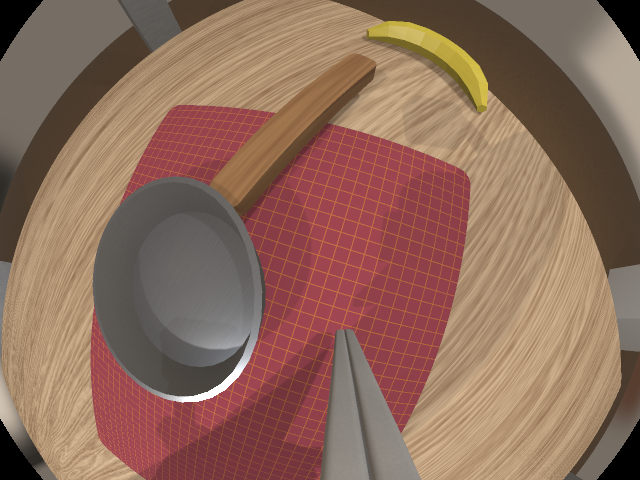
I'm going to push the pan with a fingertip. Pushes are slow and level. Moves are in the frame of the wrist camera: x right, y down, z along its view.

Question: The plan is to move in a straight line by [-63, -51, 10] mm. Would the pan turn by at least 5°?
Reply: Yes.

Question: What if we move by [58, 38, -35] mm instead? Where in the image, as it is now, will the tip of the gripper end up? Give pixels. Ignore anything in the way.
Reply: [465, 413]

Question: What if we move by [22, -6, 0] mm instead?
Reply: [387, 320]

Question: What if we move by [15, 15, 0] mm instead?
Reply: [371, 355]

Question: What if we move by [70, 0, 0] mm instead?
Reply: [464, 320]
